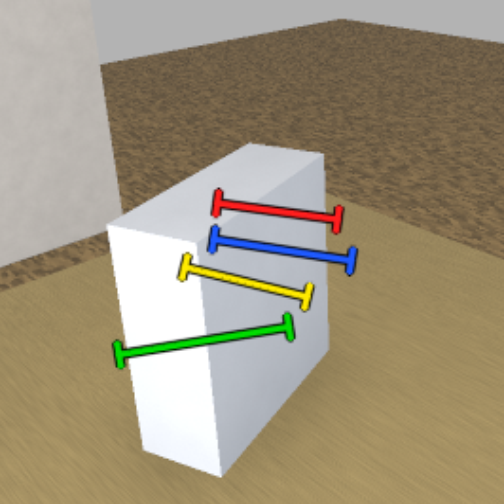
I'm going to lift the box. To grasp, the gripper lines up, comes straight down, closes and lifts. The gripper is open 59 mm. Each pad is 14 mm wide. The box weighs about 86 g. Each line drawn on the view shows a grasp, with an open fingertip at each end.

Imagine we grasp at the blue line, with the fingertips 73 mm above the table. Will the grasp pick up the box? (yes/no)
no
